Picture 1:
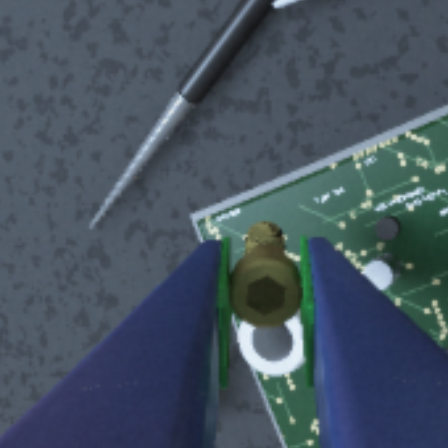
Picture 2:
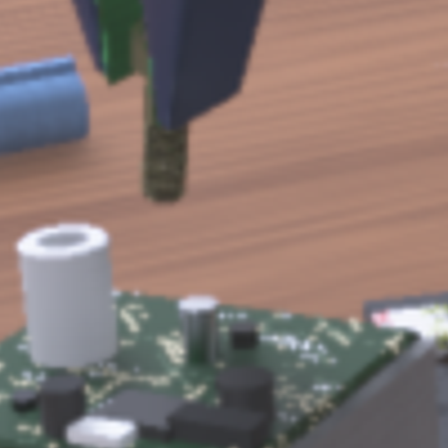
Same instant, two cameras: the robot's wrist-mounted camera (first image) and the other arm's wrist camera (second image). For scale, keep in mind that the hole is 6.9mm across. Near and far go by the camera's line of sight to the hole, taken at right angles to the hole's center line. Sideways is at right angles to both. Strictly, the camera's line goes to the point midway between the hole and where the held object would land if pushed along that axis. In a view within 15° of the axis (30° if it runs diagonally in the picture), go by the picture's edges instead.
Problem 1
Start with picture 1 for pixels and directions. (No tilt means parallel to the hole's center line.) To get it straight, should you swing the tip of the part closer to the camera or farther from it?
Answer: closer

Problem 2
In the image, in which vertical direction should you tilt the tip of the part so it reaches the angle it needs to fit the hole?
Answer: Down

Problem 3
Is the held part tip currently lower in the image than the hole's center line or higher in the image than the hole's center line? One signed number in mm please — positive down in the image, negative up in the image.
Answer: -14.1

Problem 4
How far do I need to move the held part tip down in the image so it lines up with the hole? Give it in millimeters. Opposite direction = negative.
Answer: 14.1
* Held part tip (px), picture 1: (265, 239)
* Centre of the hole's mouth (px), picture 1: (272, 340)
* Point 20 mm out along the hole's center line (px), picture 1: (221, 375)
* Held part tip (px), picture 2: (163, 191)
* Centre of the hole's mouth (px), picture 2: (63, 239)
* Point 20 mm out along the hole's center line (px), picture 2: (48, 85)
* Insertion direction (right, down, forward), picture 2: [0.09, 0.92, 0.39]
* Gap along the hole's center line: 2.3 mm
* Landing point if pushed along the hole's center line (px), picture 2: (165, 208)
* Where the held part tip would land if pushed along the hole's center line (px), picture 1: (270, 237)
